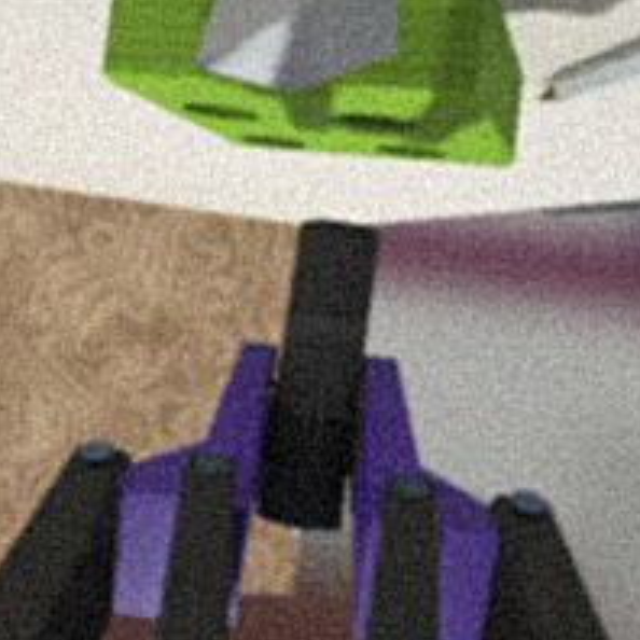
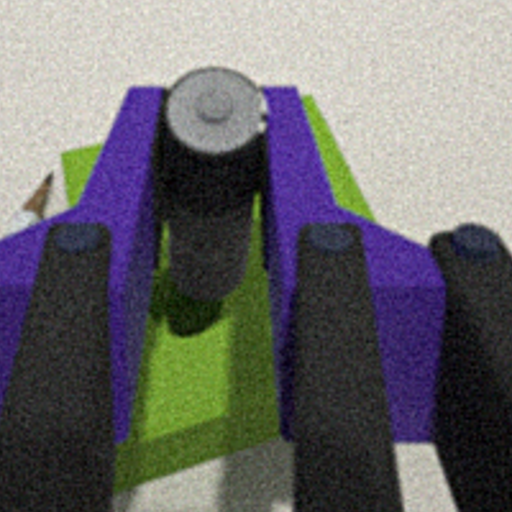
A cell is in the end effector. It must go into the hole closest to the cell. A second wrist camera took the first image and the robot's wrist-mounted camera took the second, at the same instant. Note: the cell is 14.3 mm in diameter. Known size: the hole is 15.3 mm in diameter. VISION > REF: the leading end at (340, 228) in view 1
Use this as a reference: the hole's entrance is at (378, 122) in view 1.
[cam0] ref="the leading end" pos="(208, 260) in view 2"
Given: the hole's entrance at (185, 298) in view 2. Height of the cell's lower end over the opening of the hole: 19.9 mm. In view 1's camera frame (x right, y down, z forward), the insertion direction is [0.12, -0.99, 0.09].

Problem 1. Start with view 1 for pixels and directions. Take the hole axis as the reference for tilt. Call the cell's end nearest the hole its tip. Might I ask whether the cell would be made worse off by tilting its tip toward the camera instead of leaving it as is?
No
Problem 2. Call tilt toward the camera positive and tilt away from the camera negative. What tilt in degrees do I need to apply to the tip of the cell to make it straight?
+8°
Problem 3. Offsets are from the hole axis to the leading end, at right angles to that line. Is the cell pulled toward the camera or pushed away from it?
pulled
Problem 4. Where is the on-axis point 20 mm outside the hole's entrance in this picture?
(365, 232)
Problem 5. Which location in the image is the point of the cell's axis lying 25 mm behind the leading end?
(319, 371)
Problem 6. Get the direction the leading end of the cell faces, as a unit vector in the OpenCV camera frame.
[0.15, -0.96, 0.22]
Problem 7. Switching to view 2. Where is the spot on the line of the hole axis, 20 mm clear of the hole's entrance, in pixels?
(183, 242)
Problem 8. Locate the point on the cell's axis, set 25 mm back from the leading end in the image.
(211, 195)
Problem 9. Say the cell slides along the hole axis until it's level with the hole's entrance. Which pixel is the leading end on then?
(208, 315)
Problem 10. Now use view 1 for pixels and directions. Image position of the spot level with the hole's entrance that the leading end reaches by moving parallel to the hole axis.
(354, 116)
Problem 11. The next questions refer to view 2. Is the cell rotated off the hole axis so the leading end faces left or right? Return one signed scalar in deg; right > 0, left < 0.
-1
